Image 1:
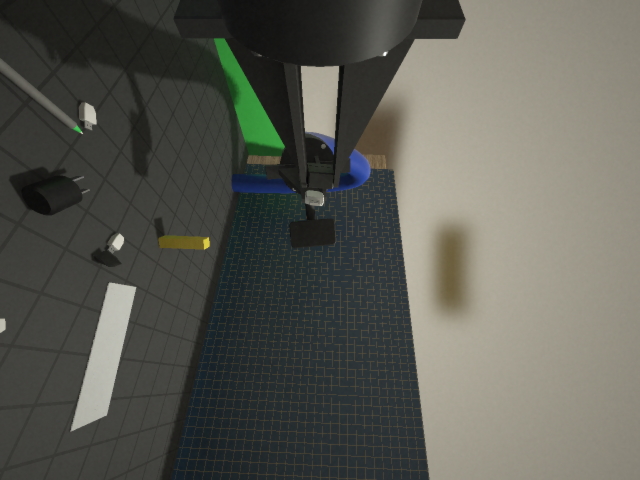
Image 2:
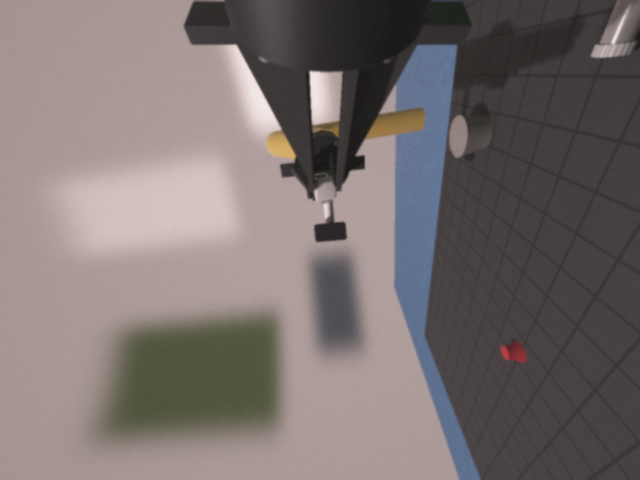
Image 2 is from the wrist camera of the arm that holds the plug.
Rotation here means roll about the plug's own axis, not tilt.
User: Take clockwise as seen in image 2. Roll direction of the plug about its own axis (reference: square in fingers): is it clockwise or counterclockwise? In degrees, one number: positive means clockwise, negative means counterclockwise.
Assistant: -12
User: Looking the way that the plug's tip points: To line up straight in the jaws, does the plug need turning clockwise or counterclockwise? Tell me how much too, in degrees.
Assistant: clockwise, 12 degrees
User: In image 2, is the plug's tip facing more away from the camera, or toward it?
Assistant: away
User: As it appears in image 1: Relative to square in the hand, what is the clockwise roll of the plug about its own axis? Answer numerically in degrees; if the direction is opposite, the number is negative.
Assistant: 12
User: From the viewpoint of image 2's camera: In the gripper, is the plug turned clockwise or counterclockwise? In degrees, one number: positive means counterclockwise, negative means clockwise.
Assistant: 12
